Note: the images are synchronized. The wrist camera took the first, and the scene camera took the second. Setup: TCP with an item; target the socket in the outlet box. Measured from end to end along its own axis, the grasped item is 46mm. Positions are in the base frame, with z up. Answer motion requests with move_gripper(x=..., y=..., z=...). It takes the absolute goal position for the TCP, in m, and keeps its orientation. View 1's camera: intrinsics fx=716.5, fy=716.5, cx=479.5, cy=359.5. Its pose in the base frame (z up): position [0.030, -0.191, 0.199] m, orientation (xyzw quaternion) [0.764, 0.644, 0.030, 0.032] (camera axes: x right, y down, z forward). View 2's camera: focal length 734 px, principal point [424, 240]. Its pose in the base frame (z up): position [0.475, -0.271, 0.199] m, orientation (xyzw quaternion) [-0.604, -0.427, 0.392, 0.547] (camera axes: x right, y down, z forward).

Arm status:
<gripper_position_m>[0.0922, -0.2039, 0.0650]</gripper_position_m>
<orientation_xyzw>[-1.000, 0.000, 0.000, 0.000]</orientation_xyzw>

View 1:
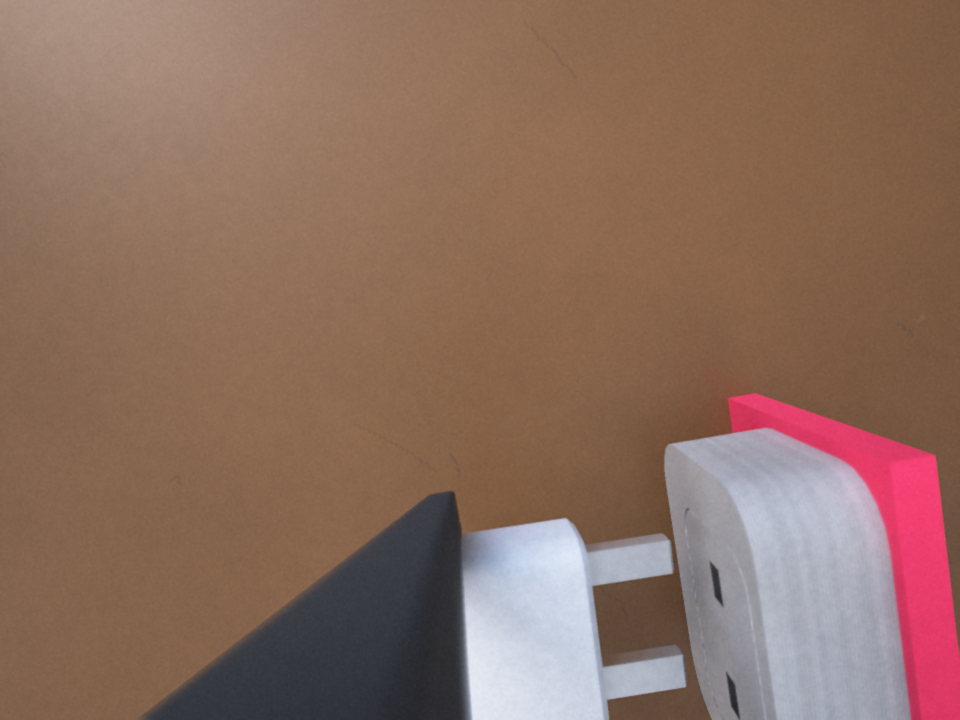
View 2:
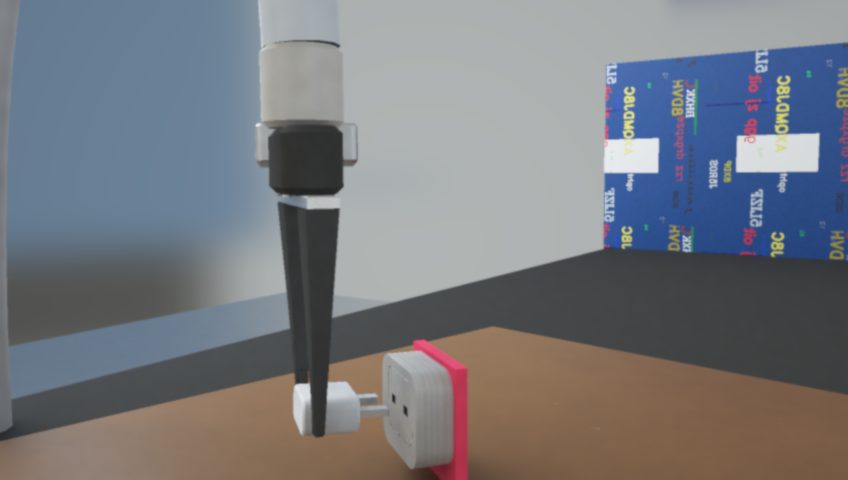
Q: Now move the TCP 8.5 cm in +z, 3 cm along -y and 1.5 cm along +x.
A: move_gripper(x=0.1072, y=-0.2339, z=0.1500)
